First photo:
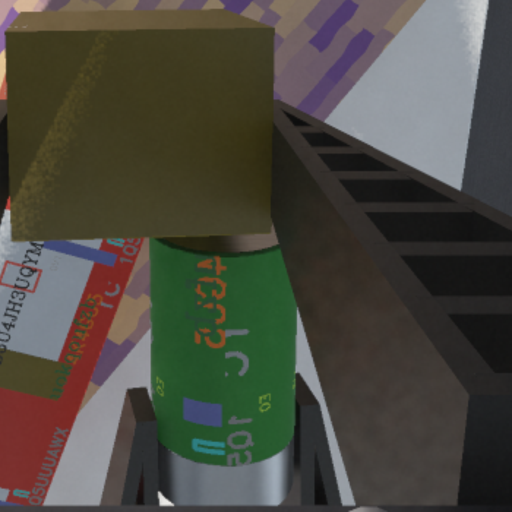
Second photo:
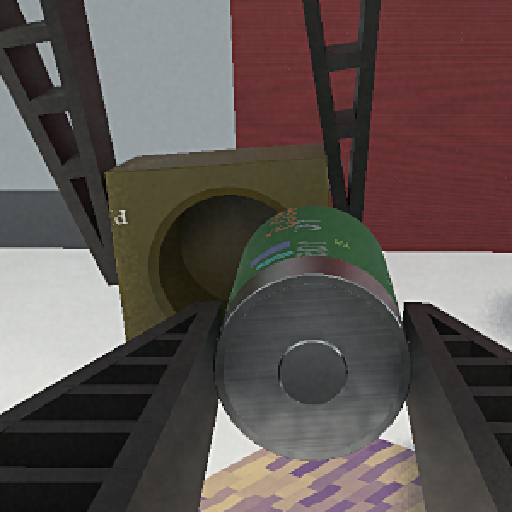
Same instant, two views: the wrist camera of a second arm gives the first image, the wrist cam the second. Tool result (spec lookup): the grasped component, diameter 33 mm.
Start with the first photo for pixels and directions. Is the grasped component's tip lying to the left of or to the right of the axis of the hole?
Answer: Right
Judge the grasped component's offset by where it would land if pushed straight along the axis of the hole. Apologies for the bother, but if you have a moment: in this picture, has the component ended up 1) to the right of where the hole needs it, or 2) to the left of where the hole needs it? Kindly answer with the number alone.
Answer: 1
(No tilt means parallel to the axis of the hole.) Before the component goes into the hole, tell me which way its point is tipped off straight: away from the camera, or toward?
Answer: Toward
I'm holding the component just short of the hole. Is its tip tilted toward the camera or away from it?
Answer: Toward the camera.
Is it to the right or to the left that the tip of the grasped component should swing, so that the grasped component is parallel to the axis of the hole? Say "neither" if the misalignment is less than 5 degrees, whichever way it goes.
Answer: neither
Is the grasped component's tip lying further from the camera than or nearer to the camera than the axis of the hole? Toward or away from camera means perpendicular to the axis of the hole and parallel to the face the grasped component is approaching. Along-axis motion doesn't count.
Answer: Further
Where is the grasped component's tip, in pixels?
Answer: [223, 226]
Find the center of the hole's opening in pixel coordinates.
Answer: [139, 203]
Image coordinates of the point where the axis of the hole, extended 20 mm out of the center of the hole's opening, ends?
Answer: [140, 291]
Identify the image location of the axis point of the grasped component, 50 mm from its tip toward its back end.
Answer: [222, 430]
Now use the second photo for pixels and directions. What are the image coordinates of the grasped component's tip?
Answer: [313, 278]
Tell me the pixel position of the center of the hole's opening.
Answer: [231, 269]
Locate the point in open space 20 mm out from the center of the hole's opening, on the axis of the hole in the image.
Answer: [222, 288]
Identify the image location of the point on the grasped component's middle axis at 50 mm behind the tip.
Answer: [312, 349]
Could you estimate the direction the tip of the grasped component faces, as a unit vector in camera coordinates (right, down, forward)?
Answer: [-0.01, -0.30, 0.95]
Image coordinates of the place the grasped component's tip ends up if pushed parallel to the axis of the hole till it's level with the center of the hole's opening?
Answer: [313, 272]
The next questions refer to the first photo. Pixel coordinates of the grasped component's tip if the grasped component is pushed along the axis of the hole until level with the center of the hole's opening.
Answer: [223, 198]
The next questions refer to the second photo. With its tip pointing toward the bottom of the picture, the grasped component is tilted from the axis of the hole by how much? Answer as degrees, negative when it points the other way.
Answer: -3
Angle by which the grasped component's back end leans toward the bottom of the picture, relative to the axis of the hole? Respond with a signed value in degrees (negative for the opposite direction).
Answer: 3
